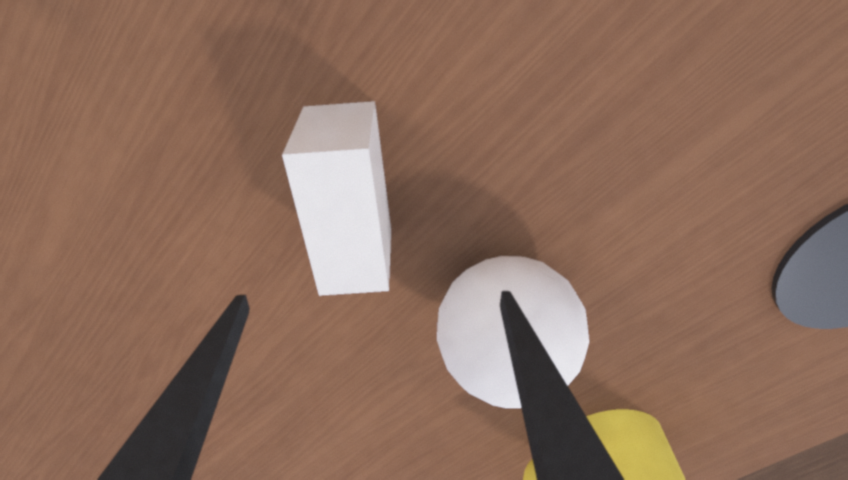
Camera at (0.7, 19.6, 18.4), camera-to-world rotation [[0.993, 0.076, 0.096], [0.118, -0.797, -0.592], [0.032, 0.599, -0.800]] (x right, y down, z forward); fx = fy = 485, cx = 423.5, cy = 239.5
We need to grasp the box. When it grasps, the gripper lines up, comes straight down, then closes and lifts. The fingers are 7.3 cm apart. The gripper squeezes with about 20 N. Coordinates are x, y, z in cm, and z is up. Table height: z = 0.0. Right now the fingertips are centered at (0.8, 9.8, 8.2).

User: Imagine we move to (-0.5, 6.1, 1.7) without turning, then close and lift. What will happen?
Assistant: It's held firmly, and lifts cleanly.

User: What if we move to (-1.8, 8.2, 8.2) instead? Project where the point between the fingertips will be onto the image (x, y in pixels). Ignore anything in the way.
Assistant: (285, 332)

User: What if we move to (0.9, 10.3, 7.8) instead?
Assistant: (379, 276)
